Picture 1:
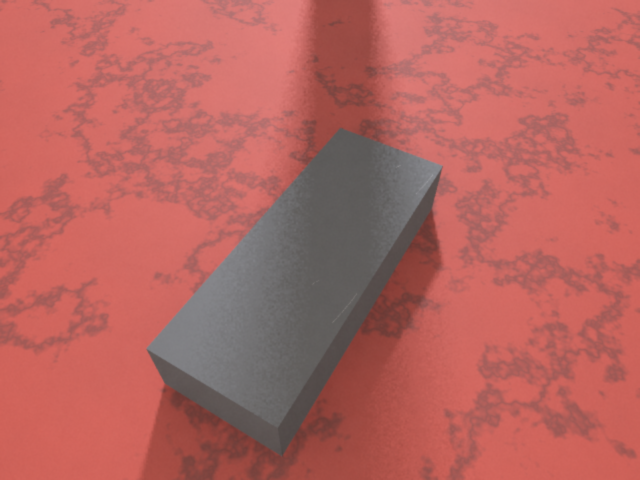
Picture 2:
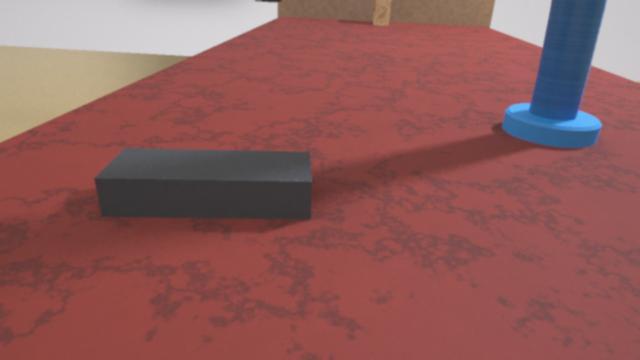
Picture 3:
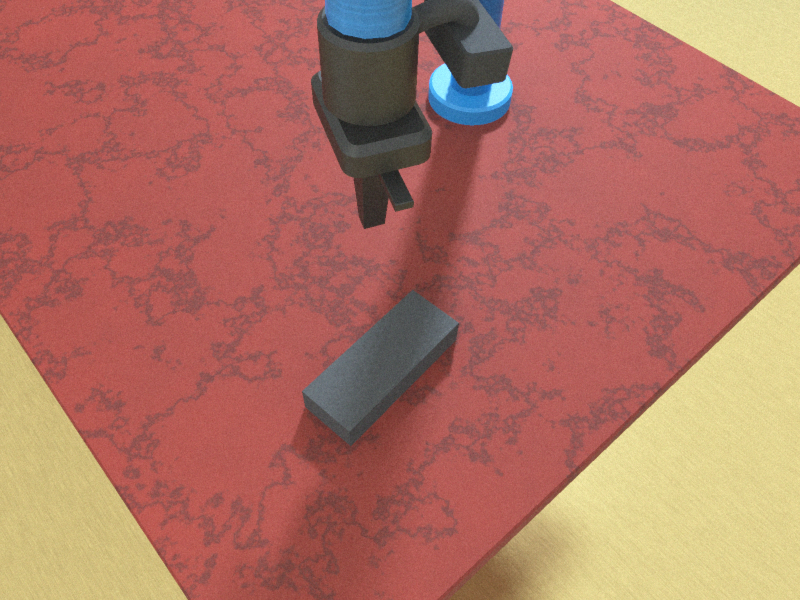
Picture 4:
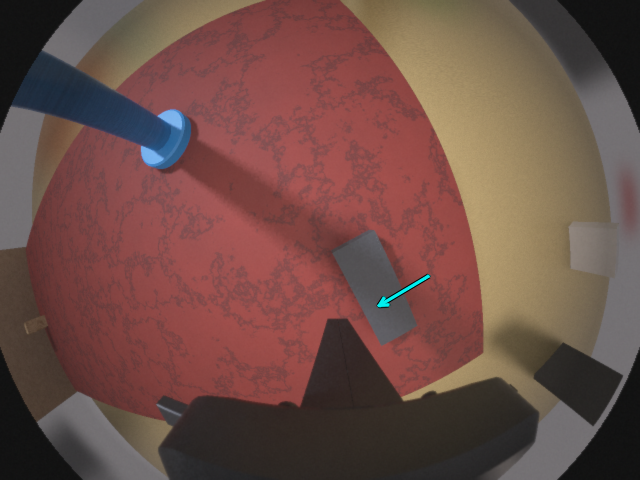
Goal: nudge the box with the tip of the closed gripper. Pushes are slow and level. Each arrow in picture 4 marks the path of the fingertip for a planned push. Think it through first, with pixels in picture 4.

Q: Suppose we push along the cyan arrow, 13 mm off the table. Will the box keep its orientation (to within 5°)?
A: Center of mass: (376, 290)
Path: (428, 276) to (379, 305)
Looking along the push, its line passes 19 mm left of the center of mass.
Pushing on the left turns it clockwise.
Answer: No.
